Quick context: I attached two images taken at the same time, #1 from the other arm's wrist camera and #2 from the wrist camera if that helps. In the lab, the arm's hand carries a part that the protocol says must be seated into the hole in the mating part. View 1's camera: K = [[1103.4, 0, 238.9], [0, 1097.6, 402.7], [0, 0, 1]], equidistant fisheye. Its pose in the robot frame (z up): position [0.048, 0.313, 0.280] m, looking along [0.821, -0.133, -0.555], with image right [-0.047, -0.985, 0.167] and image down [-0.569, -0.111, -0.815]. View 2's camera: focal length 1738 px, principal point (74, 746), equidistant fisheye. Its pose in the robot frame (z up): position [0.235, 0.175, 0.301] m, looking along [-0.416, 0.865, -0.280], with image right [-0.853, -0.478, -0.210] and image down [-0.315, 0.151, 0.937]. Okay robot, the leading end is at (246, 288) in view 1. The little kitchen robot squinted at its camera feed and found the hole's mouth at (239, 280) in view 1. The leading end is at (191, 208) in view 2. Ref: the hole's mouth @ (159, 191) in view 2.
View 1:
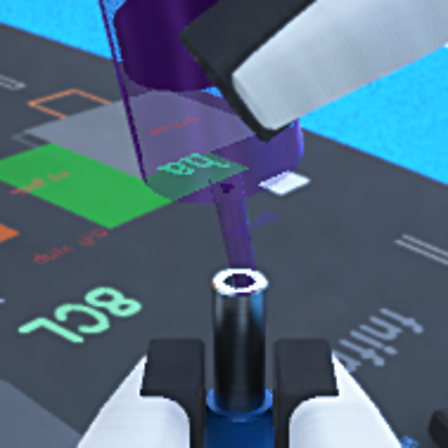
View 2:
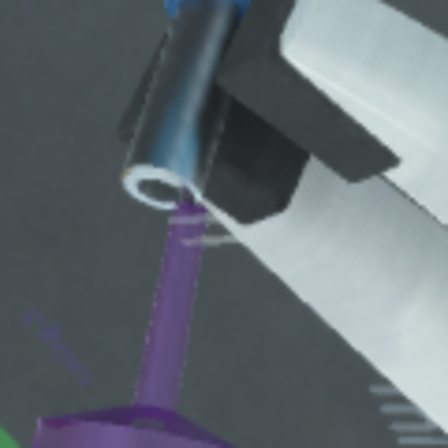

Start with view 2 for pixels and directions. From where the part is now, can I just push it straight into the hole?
Not yet. Tilt the part's tail end 7 deg left and 13 deg toward the camera, pivoting on its leading end. Move the part 3.2 mm left. Then slide it straight in.
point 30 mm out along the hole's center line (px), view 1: (239, 72)
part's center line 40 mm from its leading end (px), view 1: (196, 25)
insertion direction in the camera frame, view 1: [0.00, 0.82, 0.57]
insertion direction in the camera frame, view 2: [0.29, -0.95, 0.13]
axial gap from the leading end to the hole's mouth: 0.5 mm
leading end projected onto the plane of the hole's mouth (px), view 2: (192, 203)
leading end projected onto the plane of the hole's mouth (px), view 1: (246, 291)
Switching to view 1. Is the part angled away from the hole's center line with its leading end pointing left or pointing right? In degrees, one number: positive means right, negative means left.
8
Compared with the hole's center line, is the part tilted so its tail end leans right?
no
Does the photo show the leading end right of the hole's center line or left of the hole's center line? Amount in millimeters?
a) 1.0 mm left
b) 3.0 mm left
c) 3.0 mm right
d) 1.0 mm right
d
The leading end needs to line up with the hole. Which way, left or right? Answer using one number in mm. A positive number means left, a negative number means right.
1.0
